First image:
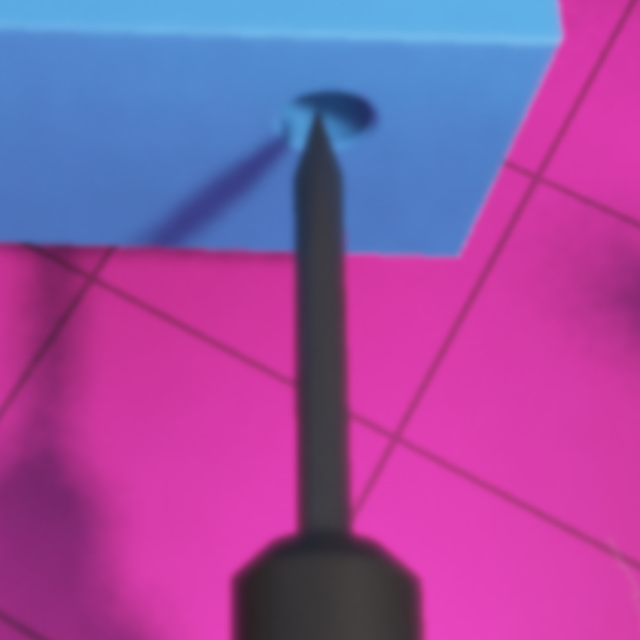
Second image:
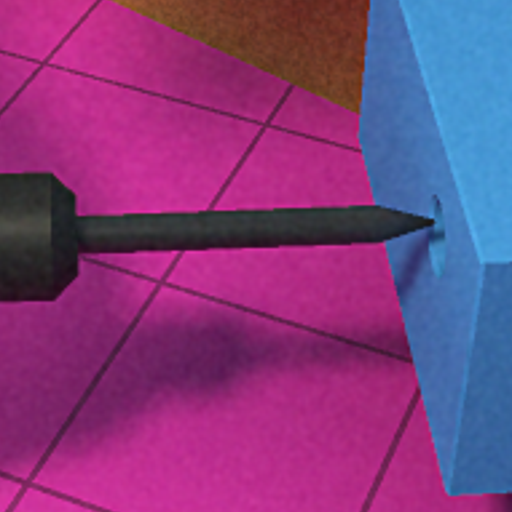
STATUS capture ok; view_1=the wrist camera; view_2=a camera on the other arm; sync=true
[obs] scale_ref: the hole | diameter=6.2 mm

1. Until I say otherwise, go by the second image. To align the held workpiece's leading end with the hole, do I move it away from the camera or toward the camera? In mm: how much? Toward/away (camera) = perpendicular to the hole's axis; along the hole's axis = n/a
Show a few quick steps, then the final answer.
The second image: tip at (434, 222), hole at (436, 236)
The first image: tip at (317, 115), hole at (326, 122)
Let g be the gap along the axis, d the offset away from the second image's camera, and s the offset downward in the second image
s ≈ -1.2 mm
In the second image it looks 0.1 mm out along the axis: 0.98 g + 0.2 d = 0.1
In the first image it looks -0.6 mm across the axis (right is positive): -0.84 d + 0.55 s = -0.6
Solving: g = 0.1 mm, d = -0.1 mm
Final answer: away, 0.1 mm
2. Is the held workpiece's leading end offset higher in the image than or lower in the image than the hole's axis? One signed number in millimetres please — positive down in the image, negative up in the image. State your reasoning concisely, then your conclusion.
Tip at (434, 222), hole at (436, 236)
Gap along the axis ≈ 0.2 mm
Pushed straight in, it lands at (436, 222)
Its miss has a component of 14.5 px up in the image
Scale that way ≈ 12.05 px/mm
Offset = 14.5 / 12.05 = 1.2 mm
Final answer: -1.2
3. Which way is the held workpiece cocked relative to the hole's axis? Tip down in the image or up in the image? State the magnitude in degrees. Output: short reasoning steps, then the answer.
Tip at (434, 222)
30 mm back along its center line: (71, 235)
If it were straight, that would be at (71, 238)
The difference has a component of 3.1 px up in the image
At about 12.23 px/mm, that's 3.1 / 12.23 = 0.3 mm
Its back end leans asin(0.3 / 30) = 1° that way, so its tip points down in the image
Final answer: down, 1°
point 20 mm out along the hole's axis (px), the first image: (334, 399)
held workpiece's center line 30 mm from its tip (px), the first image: (324, 557)
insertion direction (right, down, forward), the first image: [0.05, -0.90, 0.42]
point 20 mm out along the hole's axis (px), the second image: (196, 247)
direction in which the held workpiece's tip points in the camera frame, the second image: [1.00, -0.03, 0.07]
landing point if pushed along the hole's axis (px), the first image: (317, 113)
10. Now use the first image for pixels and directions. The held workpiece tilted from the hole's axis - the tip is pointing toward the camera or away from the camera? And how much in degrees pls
0°
